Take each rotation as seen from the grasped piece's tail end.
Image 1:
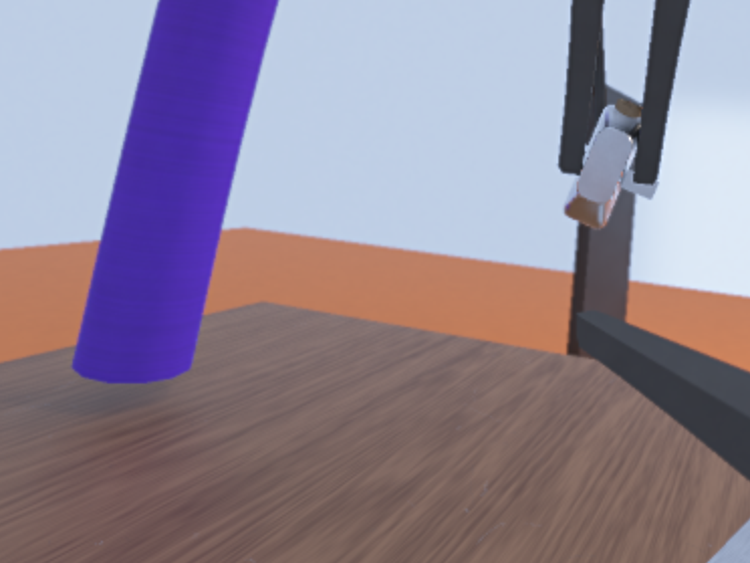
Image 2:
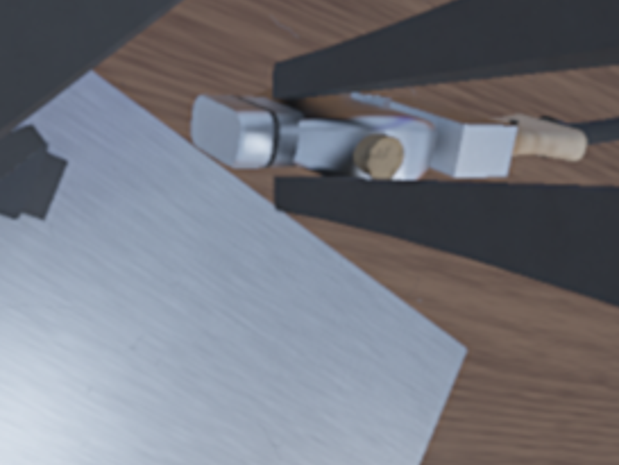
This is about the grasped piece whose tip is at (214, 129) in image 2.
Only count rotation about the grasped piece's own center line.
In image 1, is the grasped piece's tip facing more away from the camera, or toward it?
toward

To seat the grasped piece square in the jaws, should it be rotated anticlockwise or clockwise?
clockwise
